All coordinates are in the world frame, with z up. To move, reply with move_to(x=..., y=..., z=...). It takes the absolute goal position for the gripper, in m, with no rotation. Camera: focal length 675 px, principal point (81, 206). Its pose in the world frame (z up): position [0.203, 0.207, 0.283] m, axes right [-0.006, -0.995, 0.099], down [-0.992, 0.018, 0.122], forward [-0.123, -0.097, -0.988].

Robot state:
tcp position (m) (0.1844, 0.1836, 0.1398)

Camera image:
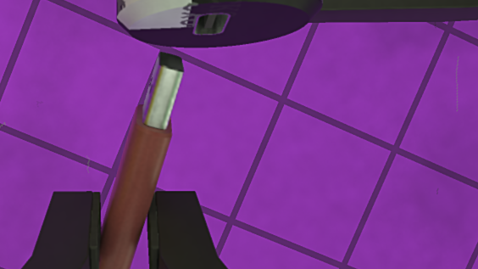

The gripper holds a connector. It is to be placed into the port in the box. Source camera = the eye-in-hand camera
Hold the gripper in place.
move_to(x=0.1844, y=0.1836, z=0.1398)
